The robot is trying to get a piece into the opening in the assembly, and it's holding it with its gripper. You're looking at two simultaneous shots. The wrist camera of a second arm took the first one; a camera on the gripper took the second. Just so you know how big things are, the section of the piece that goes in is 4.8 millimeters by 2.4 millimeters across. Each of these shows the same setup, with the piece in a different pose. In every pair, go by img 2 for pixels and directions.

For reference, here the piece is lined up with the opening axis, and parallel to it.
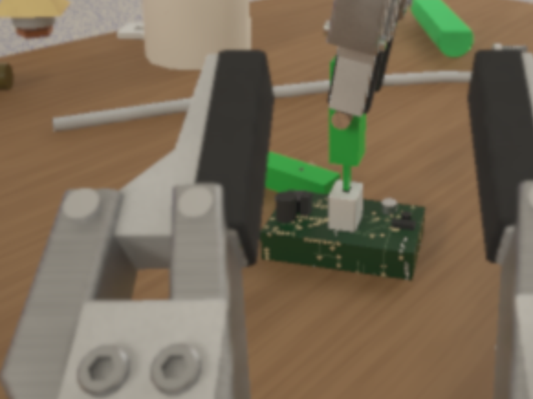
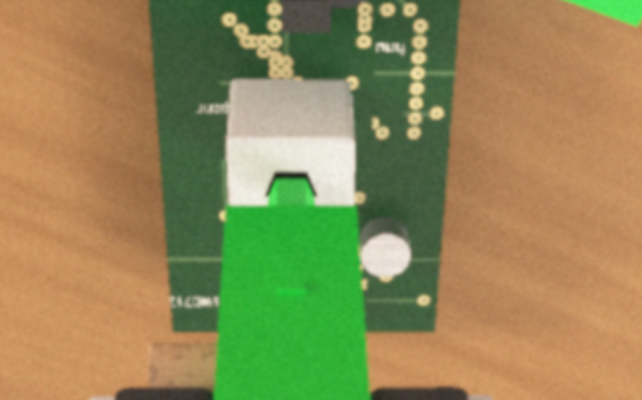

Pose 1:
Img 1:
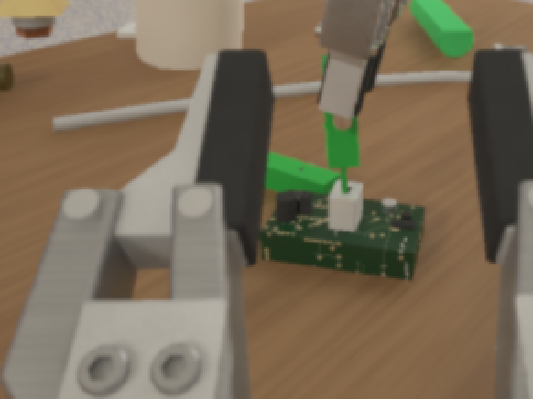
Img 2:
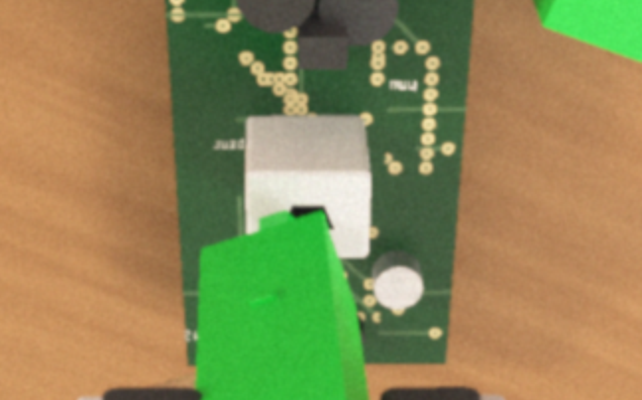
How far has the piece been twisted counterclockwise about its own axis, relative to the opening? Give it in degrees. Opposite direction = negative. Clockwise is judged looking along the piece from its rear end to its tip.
18
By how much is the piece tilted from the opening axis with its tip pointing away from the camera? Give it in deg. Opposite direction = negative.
4
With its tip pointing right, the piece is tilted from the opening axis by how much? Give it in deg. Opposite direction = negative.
-1
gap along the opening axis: 1.1 mm

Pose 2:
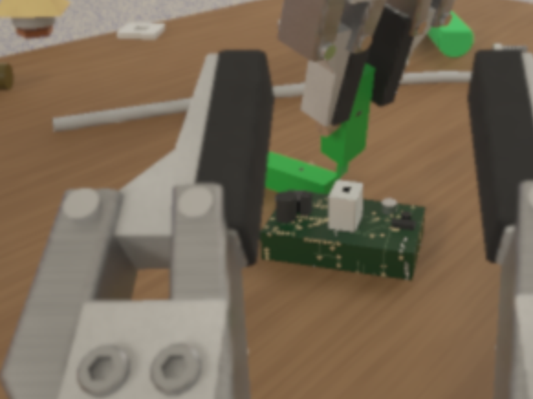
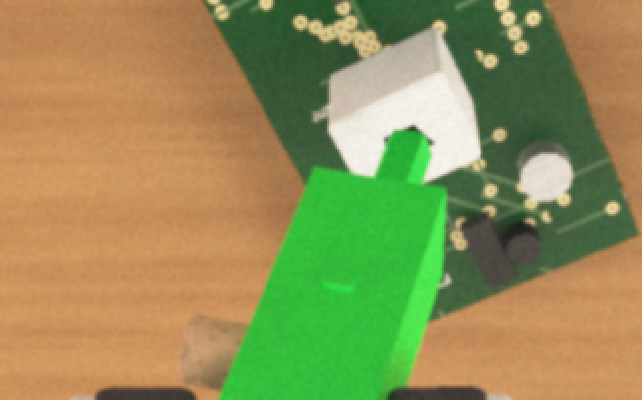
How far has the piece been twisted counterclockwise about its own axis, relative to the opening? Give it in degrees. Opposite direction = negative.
-27
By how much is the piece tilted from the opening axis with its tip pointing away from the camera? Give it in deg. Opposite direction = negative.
-14
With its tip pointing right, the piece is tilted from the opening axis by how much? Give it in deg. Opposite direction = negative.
16
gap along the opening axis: 5.5 mm

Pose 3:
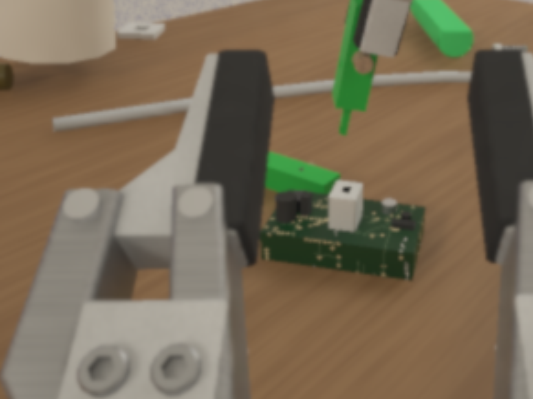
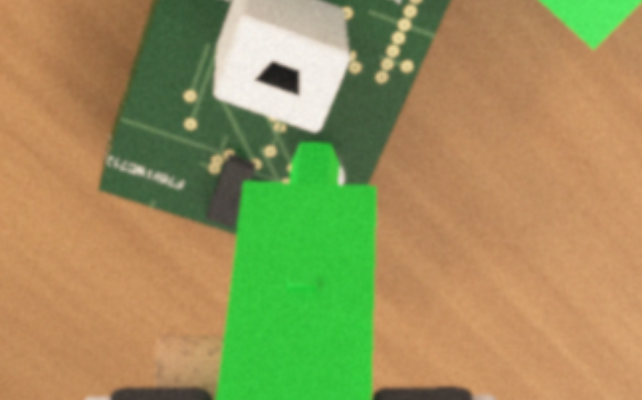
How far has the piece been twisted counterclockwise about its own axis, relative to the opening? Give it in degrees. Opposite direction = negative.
21
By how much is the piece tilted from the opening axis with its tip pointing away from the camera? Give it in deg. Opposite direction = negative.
-9
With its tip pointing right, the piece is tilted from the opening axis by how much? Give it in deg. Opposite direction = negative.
4
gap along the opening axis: 21.1 mm
